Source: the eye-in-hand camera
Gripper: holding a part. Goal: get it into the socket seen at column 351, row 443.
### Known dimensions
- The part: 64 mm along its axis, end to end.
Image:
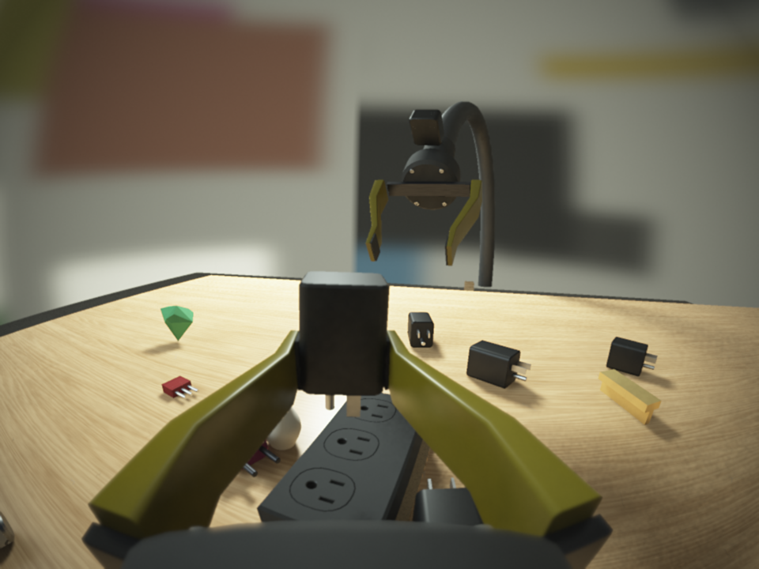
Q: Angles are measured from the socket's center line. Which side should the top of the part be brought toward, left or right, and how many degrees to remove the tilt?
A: Left, 2°

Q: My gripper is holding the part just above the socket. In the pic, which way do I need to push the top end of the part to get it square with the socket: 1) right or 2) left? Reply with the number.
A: 2

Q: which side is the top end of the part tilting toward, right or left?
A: right

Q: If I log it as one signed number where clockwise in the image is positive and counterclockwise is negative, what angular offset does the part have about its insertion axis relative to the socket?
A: -23°

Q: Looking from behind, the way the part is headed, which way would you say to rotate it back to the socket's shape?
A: Clockwise.

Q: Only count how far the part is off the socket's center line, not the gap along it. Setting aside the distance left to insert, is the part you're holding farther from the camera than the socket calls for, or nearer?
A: Nearer

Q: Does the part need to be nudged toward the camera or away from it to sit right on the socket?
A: Away from it

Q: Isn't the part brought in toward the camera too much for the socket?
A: Yes

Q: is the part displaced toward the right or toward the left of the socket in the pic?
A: toward the left

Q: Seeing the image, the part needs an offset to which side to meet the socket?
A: The right
